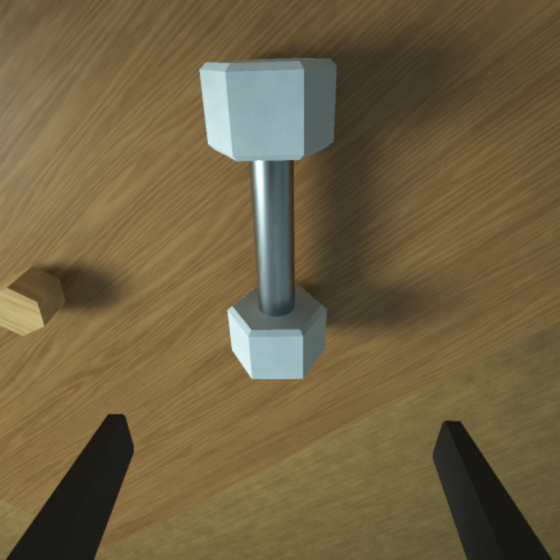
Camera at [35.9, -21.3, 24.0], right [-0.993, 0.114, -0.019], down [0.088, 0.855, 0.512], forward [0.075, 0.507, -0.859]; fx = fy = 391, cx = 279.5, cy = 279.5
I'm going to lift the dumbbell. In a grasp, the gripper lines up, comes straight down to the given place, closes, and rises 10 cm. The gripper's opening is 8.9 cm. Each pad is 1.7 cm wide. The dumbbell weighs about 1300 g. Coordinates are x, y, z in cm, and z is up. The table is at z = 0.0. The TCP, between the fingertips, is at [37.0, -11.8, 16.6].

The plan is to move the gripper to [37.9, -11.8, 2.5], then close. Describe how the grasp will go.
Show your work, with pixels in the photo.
Open fingertips: [197, 234] and [345, 236]
Their height above the table: 2.5 cm
Way in: clear.
The fingers overlap it by 1.5 cm from their tips.
Width at the pads: 2.4 cm
Once gripped, the pads press on it head-on.
Weight: about 1300 g
Center of mass: [274, 235], 0.1 cm horizontally from the middle of where it's gripped
The pads can hold that.
Answer: It's held firmly, and lifts cleanly.
